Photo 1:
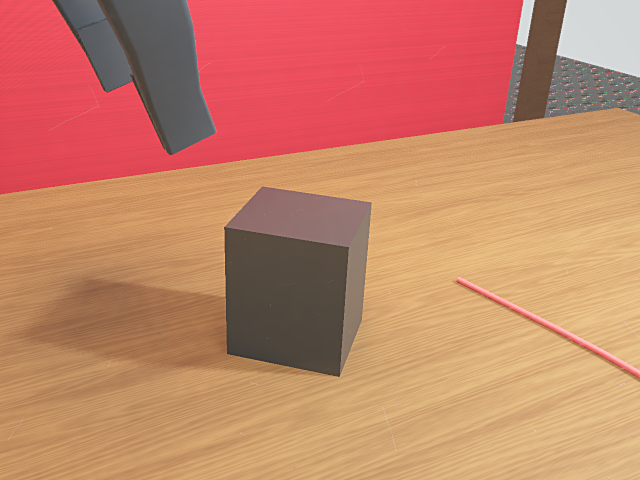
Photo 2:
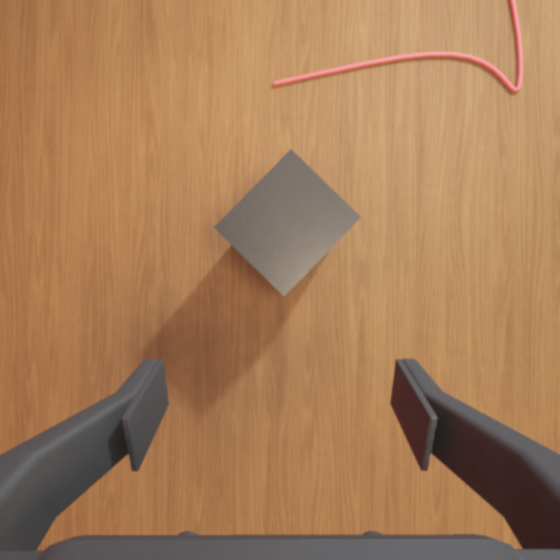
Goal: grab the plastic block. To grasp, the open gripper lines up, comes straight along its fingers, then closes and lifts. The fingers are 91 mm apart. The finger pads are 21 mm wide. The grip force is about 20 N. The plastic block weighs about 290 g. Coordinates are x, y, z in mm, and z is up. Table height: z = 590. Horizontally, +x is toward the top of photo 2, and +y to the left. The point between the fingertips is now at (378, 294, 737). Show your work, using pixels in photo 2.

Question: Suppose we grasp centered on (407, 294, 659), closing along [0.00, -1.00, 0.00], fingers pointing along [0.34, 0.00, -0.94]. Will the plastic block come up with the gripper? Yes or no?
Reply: Open fingertips: (207, 302) and (351, 301)
Their height above the table: 69 mm
Way in: clear.
The fingers overlap it by 10 mm from their tips.
They meet a corner or a slope.
That's too steep for friction to hold.
Answer: No
